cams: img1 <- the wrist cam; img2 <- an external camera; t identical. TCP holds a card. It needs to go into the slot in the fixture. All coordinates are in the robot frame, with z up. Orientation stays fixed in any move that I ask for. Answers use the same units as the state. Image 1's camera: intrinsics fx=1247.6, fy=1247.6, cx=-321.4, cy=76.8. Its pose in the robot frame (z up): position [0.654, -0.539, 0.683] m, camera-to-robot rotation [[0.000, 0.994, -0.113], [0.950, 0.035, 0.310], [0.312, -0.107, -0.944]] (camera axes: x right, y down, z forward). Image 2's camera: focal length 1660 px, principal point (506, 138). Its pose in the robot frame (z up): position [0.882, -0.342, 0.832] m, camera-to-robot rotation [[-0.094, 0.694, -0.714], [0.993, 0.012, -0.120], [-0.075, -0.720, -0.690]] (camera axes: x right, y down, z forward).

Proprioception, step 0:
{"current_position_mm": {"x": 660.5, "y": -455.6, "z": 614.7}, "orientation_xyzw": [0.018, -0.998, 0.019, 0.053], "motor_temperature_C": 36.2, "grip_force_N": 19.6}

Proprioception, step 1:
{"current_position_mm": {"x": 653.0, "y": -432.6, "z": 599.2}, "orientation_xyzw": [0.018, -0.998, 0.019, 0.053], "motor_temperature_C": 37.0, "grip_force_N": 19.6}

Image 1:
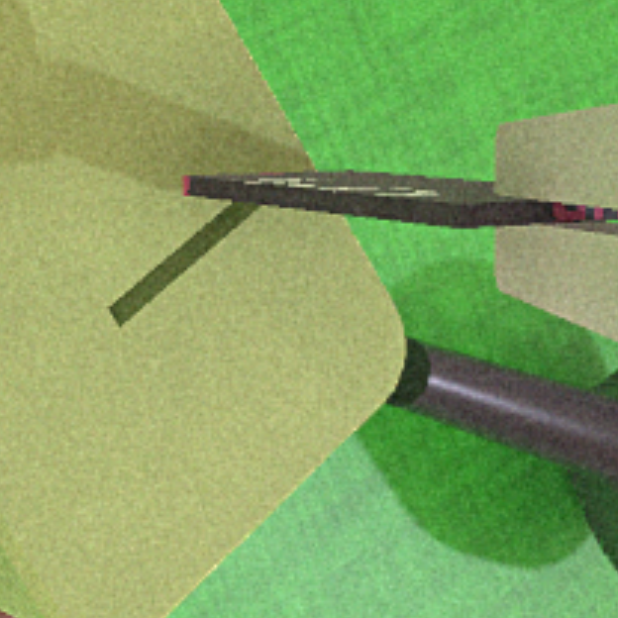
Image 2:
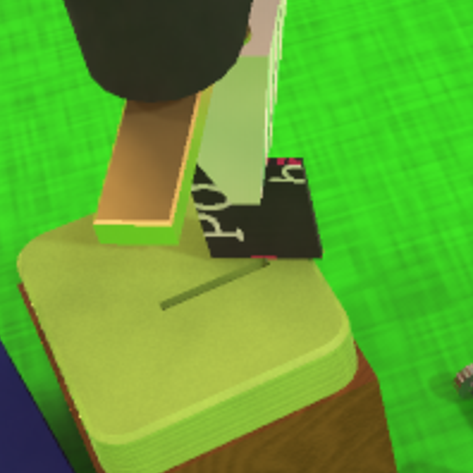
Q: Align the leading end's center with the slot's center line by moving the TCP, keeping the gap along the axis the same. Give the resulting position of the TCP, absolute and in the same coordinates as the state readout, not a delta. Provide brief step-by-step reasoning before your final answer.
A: Now at {"x": 653.0, "y": -432.6, "z": 599.2}
Move by {"x": 7.6, "y": -10.1, "z": 0.0}
x: 653.0 + 7.6 = 660.6
y: -432.6 - 10.1 = -442.7
z: 599.2 + 0.0 = 599.2
=> {"x": 660.6, "y": -442.7, "z": 599.2}
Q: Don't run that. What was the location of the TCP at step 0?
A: {"x": 660.5, "y": -455.6, "z": 614.7}
